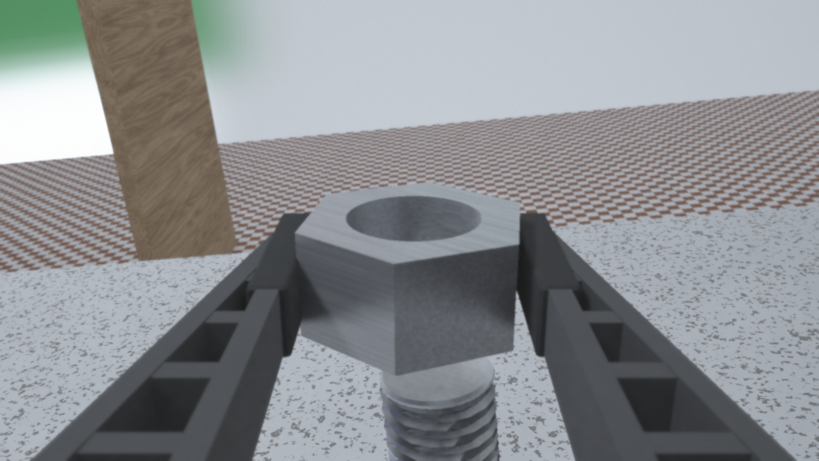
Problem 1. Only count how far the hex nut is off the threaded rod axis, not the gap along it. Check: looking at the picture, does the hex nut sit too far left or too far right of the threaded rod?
Too far left

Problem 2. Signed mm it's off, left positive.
2.7 mm

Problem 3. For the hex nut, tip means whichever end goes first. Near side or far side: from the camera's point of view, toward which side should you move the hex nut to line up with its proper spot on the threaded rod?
Far side

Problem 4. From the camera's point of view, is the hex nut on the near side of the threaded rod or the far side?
The near side.

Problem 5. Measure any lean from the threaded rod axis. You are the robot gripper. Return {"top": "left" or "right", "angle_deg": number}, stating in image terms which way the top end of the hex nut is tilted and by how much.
{"top": "right", "angle_deg": 5}

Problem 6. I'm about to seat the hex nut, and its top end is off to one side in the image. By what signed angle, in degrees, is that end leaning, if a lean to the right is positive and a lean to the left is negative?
5°
